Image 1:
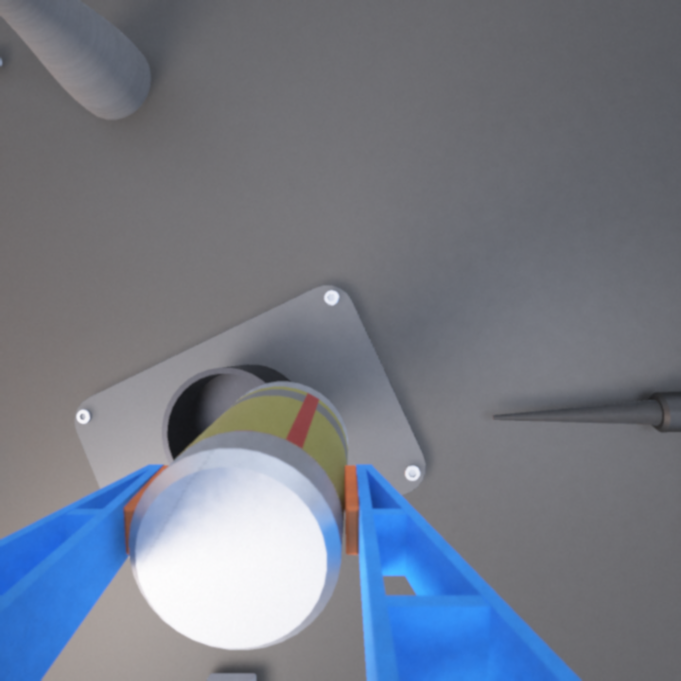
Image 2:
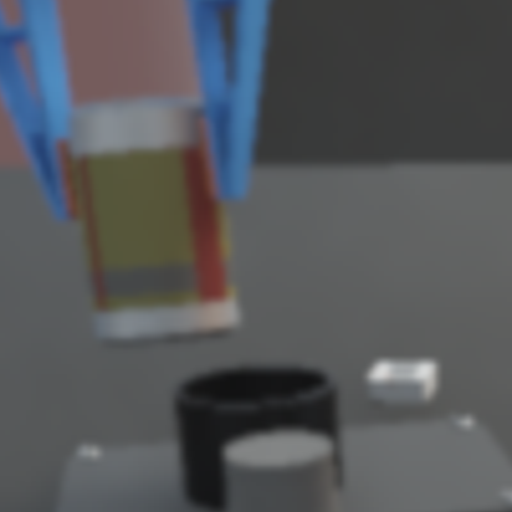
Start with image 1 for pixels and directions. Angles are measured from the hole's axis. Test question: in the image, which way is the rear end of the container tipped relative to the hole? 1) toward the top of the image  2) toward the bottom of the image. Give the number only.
2

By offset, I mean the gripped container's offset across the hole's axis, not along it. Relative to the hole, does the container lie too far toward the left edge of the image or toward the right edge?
It lies too far toward the right edge.

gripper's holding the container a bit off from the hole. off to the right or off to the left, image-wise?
to the right

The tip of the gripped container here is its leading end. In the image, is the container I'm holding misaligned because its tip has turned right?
No
